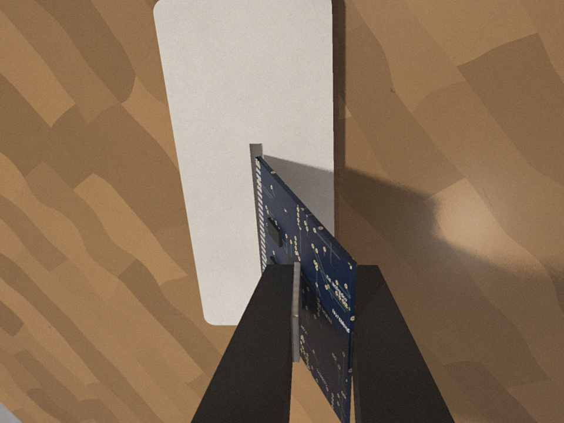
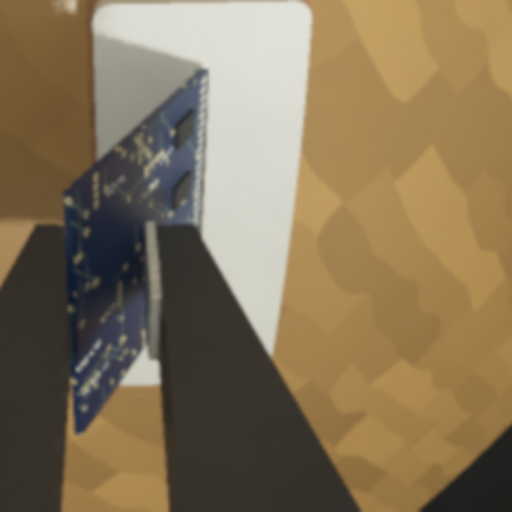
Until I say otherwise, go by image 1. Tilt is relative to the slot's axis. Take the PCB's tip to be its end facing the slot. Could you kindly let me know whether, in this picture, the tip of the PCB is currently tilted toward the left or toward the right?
The tip is tilted toward the left.

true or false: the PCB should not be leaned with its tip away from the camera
true

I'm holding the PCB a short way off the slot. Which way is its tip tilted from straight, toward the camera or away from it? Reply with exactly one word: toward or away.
away

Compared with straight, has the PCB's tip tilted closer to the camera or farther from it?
Farther from the camera.

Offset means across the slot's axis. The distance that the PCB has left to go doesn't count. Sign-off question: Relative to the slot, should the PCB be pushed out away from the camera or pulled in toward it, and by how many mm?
In toward the camera, 1.9 mm
